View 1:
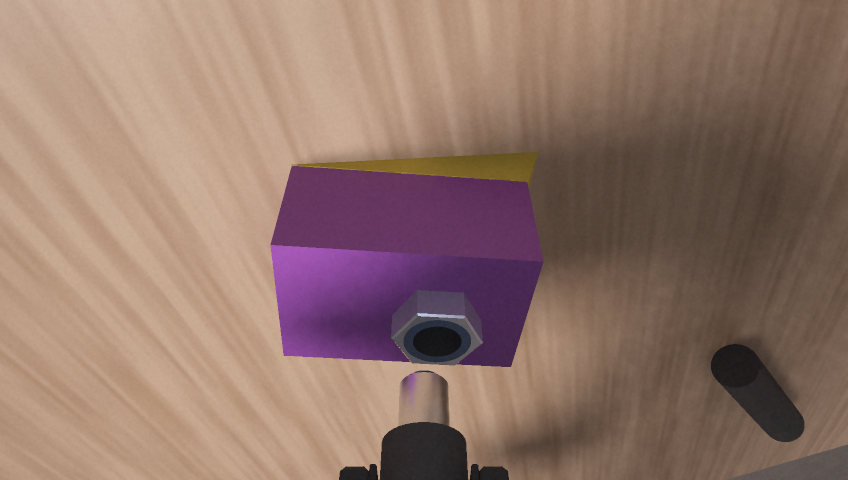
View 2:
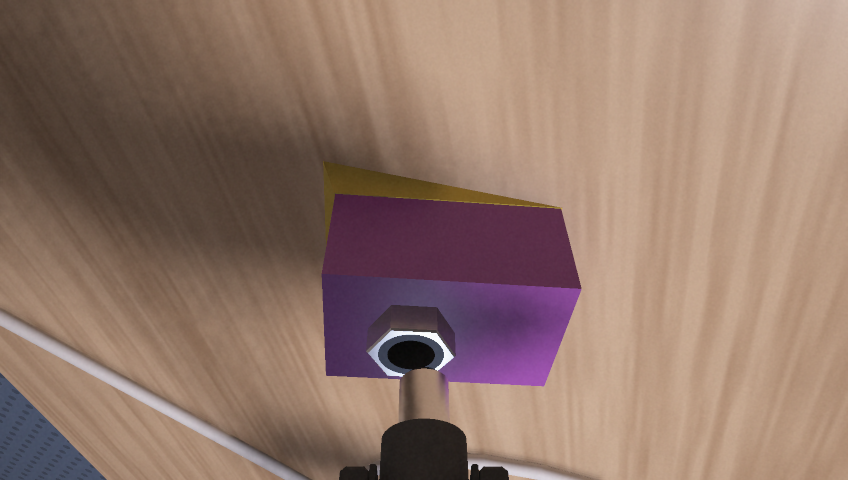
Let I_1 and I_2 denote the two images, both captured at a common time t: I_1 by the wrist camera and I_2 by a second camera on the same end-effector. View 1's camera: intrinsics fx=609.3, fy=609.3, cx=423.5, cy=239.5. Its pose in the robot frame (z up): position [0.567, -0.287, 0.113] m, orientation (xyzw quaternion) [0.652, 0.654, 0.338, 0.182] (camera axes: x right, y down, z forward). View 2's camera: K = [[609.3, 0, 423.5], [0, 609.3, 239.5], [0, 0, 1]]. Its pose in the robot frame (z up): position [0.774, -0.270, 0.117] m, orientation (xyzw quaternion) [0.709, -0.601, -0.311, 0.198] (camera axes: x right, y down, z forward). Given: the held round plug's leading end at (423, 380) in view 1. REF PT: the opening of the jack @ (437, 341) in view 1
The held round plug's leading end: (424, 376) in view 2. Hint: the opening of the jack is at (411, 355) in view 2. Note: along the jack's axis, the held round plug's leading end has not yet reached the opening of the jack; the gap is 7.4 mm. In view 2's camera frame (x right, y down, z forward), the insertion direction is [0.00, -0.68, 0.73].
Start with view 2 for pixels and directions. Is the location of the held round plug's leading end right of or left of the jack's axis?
right

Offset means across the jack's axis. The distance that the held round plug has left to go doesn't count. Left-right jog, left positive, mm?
2.7 mm

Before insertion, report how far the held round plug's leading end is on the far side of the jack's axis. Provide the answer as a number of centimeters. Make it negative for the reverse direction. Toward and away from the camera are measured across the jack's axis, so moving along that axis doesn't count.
-0.29

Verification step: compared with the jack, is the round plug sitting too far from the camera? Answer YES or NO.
NO

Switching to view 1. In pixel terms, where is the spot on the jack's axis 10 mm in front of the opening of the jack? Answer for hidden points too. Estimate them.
(438, 382)

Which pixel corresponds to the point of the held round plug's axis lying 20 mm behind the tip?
(423, 475)

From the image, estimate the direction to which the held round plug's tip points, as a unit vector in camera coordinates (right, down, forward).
[0.00, -0.68, 0.73]

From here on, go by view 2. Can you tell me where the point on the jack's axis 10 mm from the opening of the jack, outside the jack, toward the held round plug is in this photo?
(410, 395)

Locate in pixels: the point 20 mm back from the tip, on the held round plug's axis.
(424, 472)

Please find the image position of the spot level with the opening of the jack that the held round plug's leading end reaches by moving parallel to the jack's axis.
(424, 346)

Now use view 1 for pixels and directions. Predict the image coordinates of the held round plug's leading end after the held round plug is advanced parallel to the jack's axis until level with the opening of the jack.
(423, 350)

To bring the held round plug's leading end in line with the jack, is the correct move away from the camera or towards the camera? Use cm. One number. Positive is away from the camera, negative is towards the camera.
-0.28

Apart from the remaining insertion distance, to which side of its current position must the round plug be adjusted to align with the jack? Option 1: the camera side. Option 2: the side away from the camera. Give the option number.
1

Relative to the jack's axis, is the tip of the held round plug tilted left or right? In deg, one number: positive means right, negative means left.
0
